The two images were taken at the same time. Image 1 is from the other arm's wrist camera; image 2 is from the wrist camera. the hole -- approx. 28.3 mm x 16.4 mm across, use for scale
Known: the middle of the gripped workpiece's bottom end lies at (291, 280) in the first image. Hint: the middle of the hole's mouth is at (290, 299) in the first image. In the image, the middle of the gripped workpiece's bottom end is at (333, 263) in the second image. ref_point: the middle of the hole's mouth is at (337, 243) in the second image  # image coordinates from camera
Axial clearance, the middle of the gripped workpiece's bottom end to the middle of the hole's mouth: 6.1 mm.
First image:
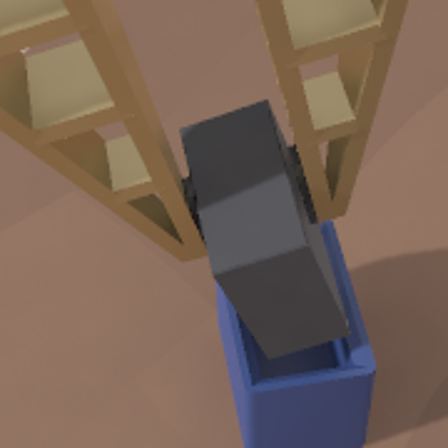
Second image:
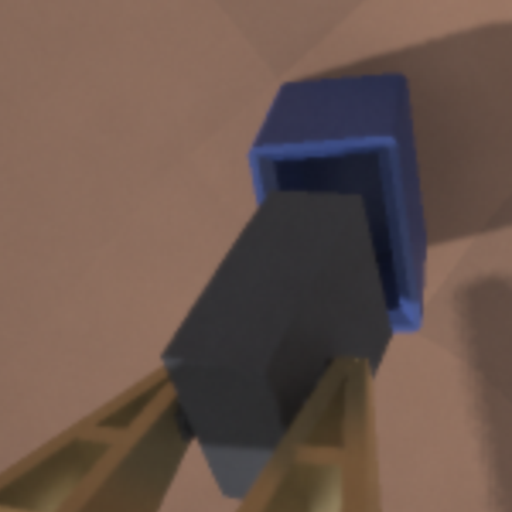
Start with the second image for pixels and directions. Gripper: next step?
Swing the gripped workpiece's rear end 11° to the right and 13° toward the viewer, pivoting on its leading end. Then slide it straight in.
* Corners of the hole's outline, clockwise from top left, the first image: (232, 245), (317, 231), (354, 358), (261, 374)
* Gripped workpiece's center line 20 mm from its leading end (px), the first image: (265, 231)
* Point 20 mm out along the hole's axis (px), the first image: (292, 232)
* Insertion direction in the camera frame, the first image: [0.06, 0.63, 0.77]
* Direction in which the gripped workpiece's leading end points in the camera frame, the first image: [0.29, 0.46, 0.84]
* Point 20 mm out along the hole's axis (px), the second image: (322, 313)
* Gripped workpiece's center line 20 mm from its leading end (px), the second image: (285, 353)
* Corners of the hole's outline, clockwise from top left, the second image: (271, 165), (376, 157), (400, 315), (302, 322)
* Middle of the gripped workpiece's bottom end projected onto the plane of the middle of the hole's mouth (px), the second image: (337, 243)
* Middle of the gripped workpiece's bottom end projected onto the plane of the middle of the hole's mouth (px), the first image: (291, 299)
